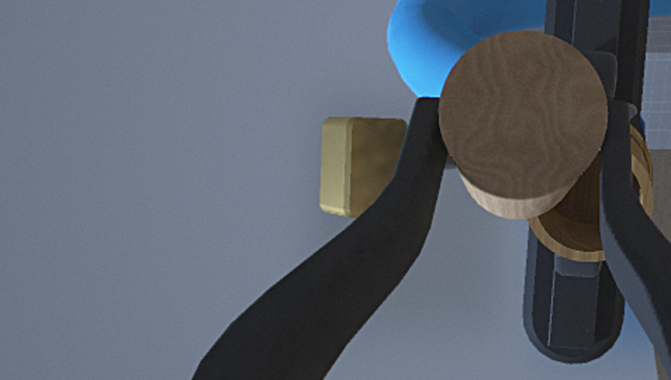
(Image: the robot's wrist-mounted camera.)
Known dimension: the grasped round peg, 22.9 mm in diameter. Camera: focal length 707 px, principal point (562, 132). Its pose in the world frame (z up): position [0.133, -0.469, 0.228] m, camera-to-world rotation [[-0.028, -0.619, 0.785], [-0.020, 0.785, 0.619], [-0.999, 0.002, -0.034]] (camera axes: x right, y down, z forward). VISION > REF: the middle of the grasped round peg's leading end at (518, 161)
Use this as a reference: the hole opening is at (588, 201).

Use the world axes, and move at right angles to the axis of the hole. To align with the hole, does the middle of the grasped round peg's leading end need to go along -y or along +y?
+y
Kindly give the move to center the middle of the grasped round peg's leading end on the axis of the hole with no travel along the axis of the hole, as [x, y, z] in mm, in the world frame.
[-6.5, 11.1, -14.0]
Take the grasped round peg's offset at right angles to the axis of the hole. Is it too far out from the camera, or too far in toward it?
Too far in toward the camera, 10.1 mm.
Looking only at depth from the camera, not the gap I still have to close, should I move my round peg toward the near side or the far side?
Toward the far side.
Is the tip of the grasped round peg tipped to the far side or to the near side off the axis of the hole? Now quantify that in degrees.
Far side, 24.8 degrees
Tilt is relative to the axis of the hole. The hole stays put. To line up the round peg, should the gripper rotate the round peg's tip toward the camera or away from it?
Rotate the tip 24.8° toward the camera.
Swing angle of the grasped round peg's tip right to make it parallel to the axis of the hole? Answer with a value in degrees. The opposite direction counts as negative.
2.5
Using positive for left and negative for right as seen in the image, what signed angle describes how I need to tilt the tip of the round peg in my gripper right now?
-2.5°
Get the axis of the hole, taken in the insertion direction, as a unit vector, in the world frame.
[0.90, 0.42, -0.08]
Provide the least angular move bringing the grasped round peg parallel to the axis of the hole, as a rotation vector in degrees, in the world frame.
[-5, 6, -24]
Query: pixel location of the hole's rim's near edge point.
(599, 150)
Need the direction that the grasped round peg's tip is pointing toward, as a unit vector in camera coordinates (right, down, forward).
[-0.08, 0.19, 0.98]
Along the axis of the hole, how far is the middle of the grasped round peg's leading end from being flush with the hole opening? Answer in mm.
14.3 mm
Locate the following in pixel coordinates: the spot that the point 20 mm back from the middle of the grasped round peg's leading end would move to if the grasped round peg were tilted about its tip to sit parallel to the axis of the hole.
(505, 193)
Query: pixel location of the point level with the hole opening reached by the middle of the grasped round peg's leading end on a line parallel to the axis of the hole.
(525, 144)
